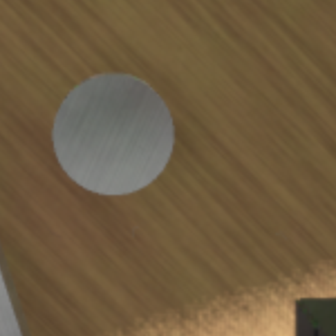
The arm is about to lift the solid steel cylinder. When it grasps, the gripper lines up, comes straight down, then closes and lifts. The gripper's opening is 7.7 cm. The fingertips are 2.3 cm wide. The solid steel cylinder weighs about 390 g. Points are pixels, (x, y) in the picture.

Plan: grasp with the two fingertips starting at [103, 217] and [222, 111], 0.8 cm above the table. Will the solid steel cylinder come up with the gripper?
No.
